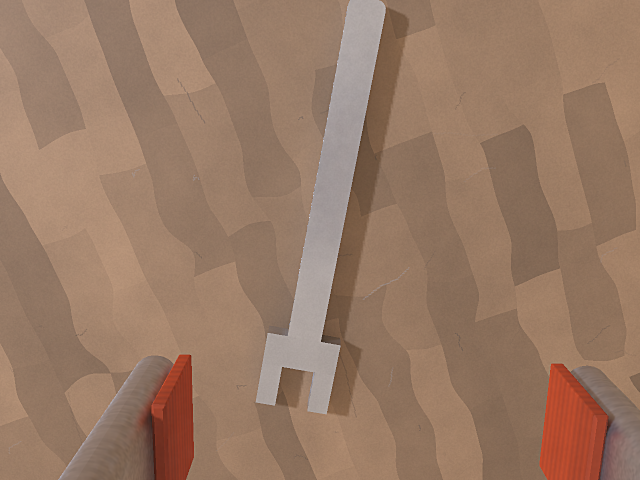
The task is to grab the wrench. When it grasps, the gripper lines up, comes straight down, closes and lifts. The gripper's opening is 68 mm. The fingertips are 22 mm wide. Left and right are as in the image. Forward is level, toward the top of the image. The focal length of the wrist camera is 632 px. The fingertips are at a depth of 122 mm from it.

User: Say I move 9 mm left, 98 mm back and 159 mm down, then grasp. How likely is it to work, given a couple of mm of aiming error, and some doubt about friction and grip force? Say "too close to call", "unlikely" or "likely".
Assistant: too close to call

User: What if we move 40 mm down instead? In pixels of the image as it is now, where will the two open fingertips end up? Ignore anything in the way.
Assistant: (225, 329) and (490, 335)

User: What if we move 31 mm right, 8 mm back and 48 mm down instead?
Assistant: (345, 346) and (597, 352)
